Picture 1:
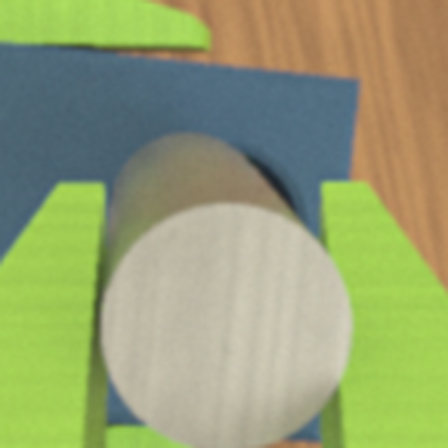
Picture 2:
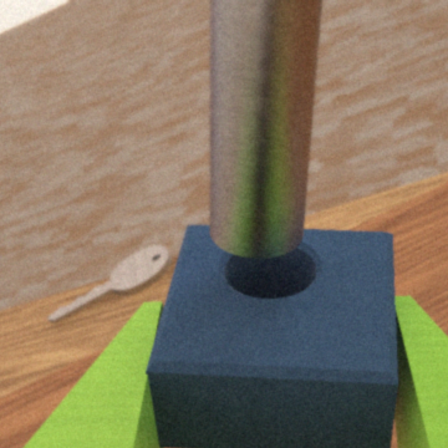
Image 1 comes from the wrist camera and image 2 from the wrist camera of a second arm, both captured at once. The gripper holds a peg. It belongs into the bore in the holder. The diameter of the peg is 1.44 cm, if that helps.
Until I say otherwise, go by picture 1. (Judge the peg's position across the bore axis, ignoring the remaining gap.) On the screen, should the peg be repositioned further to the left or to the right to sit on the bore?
It should be repositioned further to the right.
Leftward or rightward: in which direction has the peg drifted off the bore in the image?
Leftward
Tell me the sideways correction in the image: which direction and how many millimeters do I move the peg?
Right, 3 mm
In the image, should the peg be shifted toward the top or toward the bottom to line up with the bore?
Toward the bottom
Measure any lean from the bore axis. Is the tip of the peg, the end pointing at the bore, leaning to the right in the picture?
No
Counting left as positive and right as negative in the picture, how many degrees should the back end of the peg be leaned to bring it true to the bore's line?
2°
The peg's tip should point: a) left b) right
b
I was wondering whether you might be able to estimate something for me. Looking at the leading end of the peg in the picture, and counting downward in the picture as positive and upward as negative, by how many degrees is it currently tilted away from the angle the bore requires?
-4°
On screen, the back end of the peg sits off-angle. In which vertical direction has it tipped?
Down
